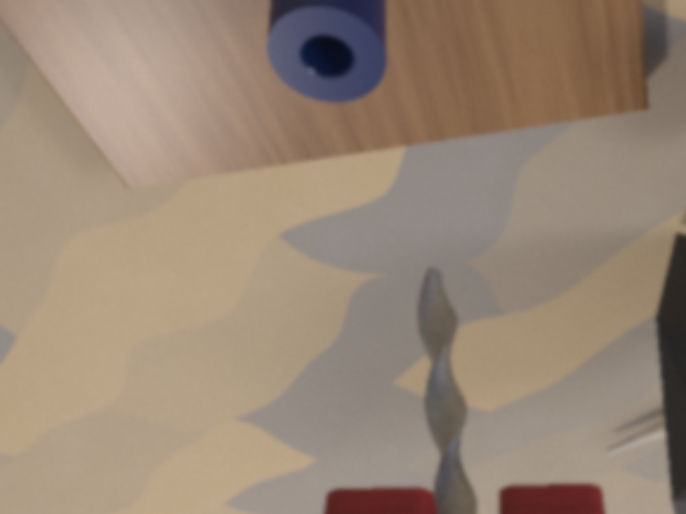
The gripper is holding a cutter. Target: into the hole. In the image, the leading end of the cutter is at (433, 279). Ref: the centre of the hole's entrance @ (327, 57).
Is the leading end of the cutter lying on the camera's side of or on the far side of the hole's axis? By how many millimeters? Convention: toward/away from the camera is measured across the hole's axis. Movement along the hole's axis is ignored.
Far side, 2.9 mm
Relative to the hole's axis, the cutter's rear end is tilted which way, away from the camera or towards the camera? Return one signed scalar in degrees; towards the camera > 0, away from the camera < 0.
0
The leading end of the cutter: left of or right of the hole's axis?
Right
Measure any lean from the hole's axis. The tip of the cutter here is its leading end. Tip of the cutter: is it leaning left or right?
Left.
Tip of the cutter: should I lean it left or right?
Right.
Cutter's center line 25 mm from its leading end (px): (454, 490)
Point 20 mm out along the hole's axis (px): (323, 190)
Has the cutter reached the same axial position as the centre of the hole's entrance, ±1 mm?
No
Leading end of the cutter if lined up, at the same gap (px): (320, 256)
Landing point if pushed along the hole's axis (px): (427, 86)
